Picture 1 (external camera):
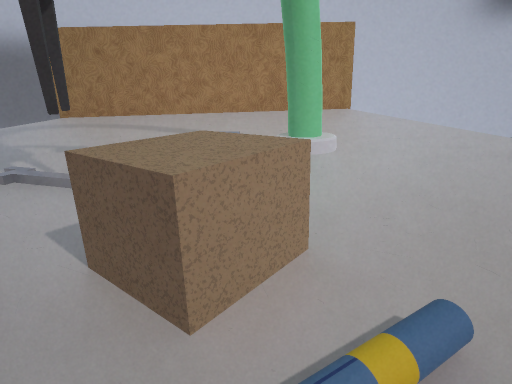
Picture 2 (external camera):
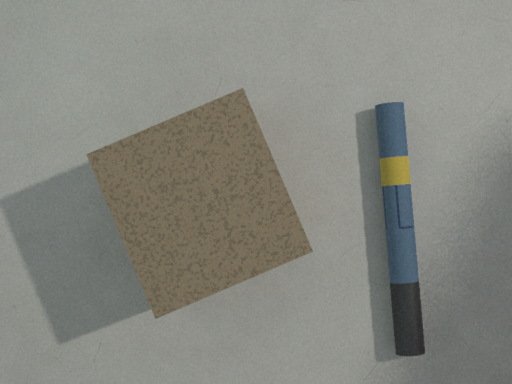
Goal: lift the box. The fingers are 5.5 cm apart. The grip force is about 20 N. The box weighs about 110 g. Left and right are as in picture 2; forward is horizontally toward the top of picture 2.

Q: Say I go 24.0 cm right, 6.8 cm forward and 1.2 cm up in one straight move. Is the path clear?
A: Yes.
